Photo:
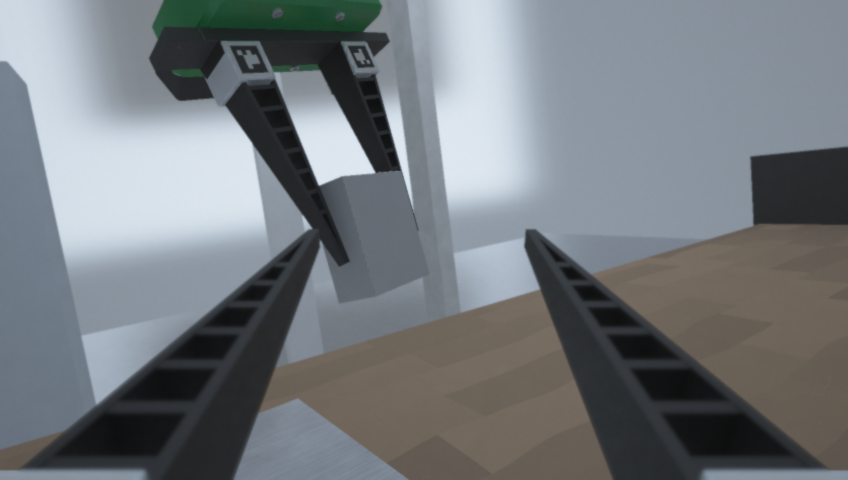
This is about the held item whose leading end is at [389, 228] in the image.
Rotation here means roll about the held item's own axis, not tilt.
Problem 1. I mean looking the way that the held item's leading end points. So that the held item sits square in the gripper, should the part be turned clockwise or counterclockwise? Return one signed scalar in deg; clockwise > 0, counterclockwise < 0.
6
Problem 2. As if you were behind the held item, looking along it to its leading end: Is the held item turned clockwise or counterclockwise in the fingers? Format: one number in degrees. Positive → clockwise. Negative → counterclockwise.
-6
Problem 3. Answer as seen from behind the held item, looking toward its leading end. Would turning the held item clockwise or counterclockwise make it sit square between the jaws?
clockwise
